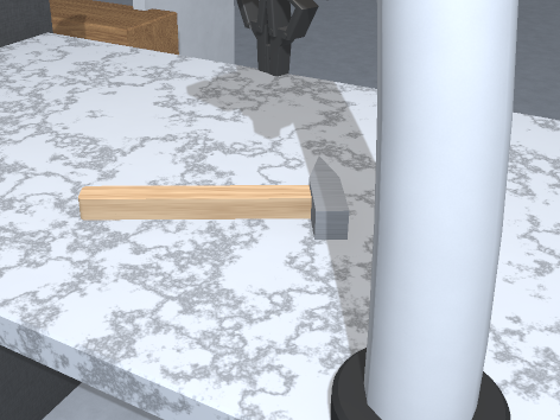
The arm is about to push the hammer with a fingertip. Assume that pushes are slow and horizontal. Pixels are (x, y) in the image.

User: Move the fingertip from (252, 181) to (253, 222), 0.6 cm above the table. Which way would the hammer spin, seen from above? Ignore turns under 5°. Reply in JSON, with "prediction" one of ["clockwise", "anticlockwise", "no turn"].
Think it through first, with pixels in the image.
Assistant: In the image, it goes mostly down.
The center of mass is at (311, 200). Projected to the push's height, it's at (311, 207).
The push's line passes left of the center of mass.
Pushing down, left of the center of mass, turns it counterclockwise.
Answer: {"prediction": "anticlockwise"}
